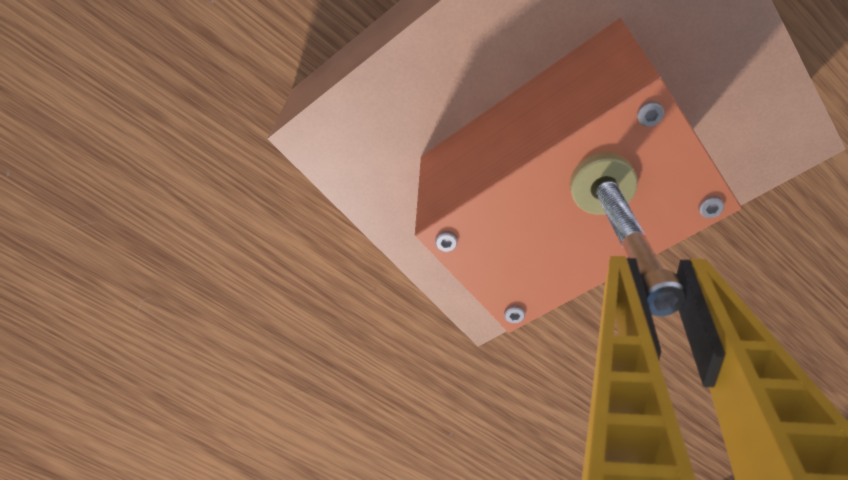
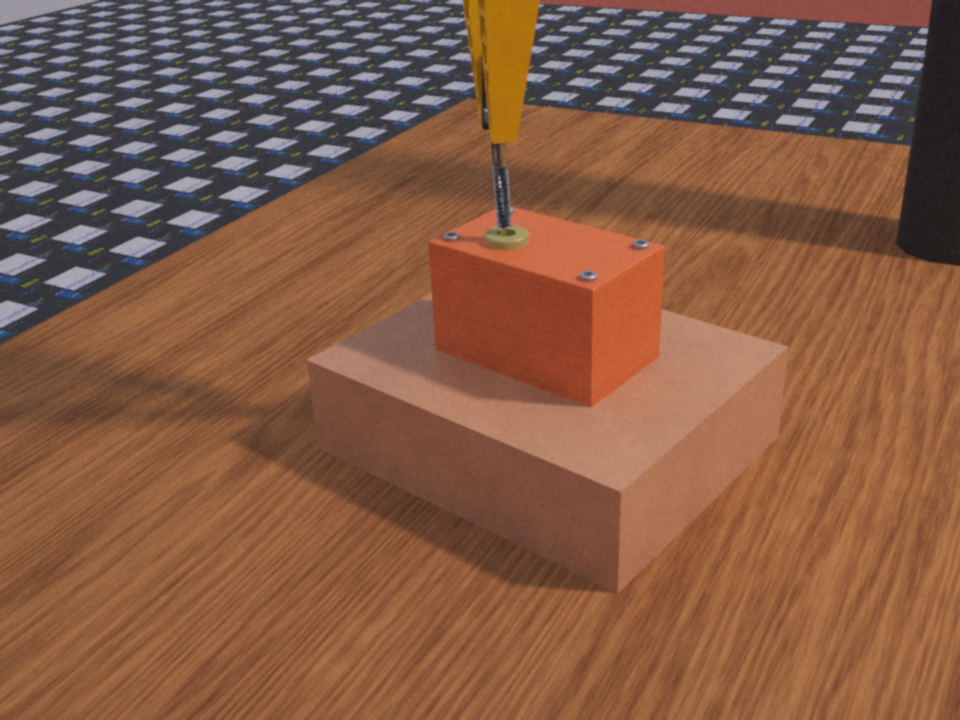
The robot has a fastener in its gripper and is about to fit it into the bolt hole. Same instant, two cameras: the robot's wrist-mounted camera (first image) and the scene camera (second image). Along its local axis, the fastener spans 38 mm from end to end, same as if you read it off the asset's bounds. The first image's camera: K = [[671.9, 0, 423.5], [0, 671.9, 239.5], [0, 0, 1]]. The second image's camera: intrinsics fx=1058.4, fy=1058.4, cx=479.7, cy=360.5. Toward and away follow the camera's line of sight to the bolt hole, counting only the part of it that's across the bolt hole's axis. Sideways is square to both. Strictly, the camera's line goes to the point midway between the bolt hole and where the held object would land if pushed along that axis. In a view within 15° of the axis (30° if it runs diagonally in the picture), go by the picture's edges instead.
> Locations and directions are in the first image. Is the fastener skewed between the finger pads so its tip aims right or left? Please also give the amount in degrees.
Left, 7°
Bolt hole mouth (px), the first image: (604, 188)
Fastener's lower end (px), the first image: (607, 190)
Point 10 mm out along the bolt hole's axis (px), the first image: (613, 212)
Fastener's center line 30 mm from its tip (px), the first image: (650, 272)
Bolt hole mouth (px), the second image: (506, 232)
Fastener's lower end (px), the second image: (504, 226)
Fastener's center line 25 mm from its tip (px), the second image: (499, 150)
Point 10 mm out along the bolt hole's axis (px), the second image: (505, 203)
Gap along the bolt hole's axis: 2.3 mm
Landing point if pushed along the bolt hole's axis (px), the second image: (504, 233)
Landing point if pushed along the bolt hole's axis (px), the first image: (605, 185)
